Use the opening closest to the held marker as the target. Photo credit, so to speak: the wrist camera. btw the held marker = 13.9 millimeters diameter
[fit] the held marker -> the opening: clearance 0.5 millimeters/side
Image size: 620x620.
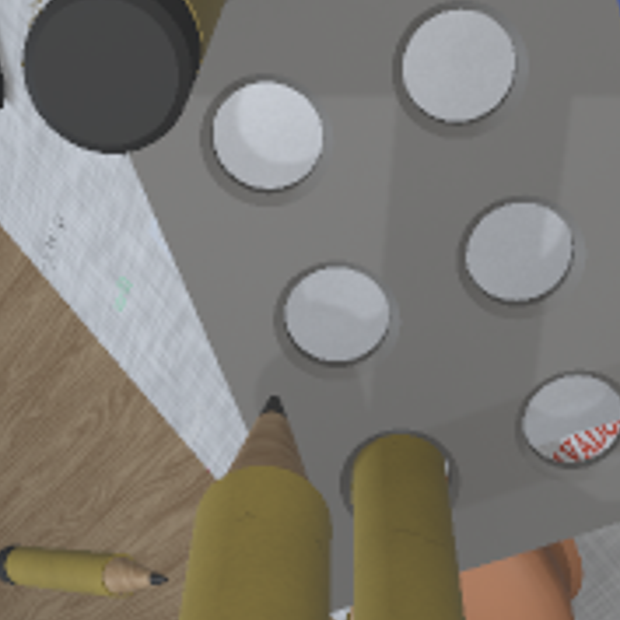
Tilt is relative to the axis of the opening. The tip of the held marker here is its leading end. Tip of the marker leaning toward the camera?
Yes

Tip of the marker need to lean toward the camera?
No

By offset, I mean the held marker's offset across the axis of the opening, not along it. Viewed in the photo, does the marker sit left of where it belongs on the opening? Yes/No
Yes

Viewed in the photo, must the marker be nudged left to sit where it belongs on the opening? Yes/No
No

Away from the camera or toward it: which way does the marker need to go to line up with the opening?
away

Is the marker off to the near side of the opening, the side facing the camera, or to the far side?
near

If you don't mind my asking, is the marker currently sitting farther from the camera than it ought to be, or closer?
closer
